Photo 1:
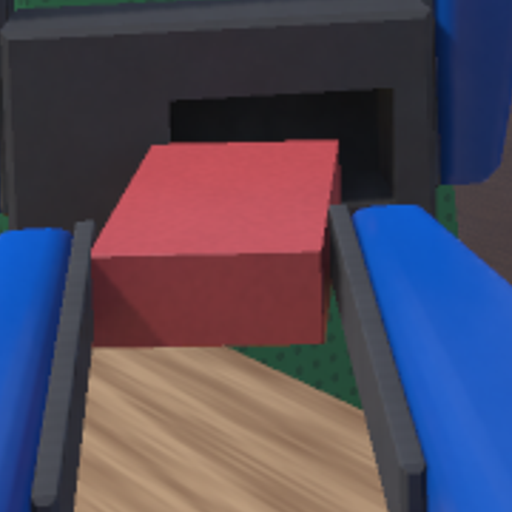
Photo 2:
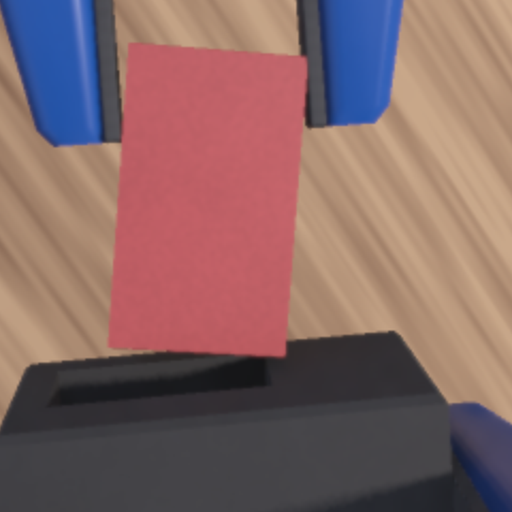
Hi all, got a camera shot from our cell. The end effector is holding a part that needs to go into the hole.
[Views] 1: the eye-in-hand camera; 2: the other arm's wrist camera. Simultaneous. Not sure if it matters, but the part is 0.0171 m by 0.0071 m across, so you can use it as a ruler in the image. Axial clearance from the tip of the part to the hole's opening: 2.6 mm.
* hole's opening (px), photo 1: [284, 152]
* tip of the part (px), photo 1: [246, 179]
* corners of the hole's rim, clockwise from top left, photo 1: [168, 100], [393, 87], [397, 203], [173, 218]
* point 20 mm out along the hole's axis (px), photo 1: [300, 209]
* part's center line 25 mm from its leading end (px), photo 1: [213, 278]
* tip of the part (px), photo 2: [196, 344]
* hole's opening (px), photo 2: [161, 378]
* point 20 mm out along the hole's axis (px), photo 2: [144, 177]
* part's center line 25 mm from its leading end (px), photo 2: [214, 94]
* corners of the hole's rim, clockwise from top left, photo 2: [57, 371], [264, 352], [272, 385], [45, 407]
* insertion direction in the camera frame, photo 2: [0.06, 0.99, 0.12]
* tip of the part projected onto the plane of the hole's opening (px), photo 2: [198, 369]
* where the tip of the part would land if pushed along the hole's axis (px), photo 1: [245, 173]

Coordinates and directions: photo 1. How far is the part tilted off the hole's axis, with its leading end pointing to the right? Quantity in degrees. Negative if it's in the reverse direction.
8

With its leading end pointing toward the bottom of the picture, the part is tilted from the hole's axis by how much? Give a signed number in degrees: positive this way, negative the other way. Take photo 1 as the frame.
-3

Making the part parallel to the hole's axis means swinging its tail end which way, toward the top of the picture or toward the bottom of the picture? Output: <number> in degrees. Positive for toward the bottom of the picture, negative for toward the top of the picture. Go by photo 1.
-3

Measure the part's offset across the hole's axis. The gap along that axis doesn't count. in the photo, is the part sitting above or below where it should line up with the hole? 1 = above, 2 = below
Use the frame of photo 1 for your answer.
2

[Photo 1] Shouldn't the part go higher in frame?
Yes

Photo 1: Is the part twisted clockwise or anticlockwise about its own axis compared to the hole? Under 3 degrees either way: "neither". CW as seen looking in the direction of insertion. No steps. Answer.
neither

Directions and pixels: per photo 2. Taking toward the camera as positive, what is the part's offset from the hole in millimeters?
-1.6 mm

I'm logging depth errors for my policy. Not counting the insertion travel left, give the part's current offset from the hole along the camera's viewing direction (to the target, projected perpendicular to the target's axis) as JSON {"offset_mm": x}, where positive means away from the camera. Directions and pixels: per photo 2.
{"offset_mm": 1.6}
